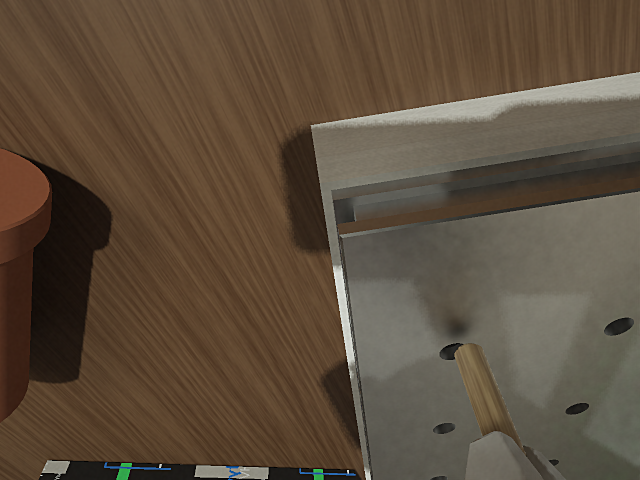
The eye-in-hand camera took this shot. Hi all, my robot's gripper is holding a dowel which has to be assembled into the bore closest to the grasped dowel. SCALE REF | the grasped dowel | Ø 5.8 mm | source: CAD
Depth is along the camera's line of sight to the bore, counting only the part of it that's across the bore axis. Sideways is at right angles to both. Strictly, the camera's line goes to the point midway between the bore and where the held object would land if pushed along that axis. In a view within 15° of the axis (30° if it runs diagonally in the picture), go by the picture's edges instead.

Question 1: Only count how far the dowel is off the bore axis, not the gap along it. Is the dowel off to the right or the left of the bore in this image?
The right
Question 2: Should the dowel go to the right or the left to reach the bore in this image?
The left
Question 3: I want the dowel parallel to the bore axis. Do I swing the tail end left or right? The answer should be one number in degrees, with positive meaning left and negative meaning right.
-0.9
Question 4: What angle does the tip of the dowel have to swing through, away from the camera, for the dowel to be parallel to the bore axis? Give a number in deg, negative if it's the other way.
-0.1
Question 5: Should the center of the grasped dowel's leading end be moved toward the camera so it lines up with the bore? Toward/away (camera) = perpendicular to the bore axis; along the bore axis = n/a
no
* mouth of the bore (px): (453, 351)
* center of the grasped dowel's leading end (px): (467, 348)
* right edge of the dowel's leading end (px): (476, 346)
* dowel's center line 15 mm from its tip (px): (493, 418)
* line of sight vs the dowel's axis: 58.5 degrees
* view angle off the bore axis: 58.4 degrees
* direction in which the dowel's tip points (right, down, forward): [-0.07, -0.66, 0.75]
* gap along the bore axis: 2.3 mm
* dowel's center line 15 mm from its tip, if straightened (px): (494, 418)
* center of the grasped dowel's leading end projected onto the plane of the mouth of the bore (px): (463, 339)
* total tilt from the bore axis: 0.9 degrees
